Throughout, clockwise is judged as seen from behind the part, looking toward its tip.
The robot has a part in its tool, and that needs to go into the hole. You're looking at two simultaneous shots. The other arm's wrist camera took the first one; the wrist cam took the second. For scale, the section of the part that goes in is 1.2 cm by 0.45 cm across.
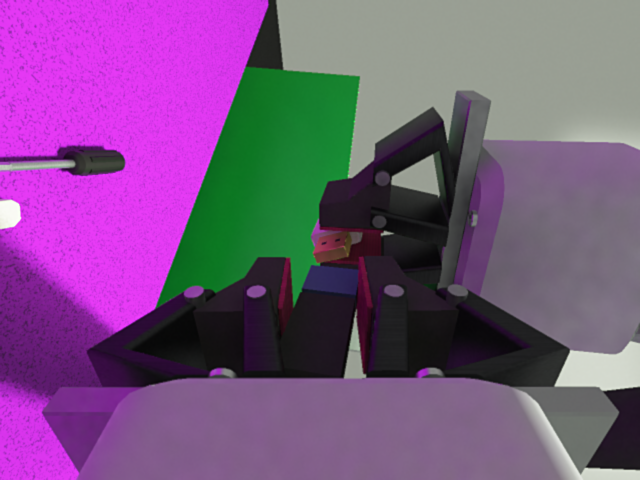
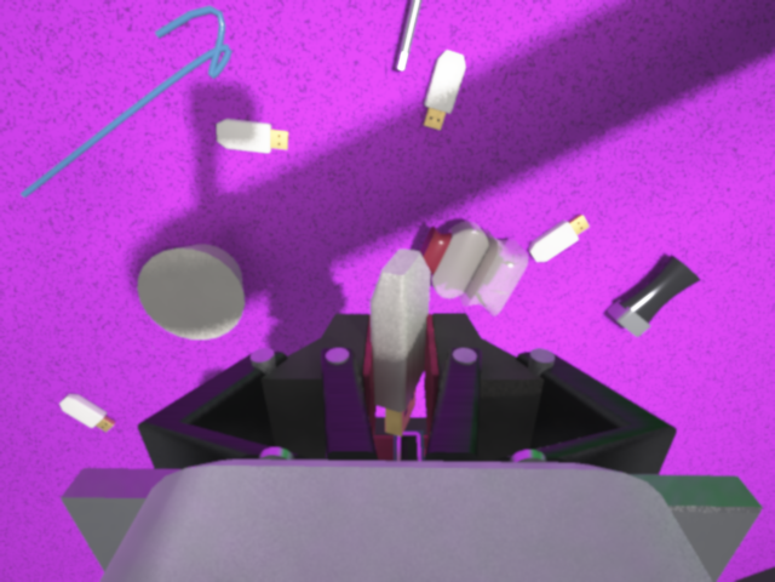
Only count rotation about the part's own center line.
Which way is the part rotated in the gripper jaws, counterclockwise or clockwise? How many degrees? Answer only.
Clockwise, 20.2°

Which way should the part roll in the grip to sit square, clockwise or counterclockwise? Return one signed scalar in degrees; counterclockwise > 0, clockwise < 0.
20.2
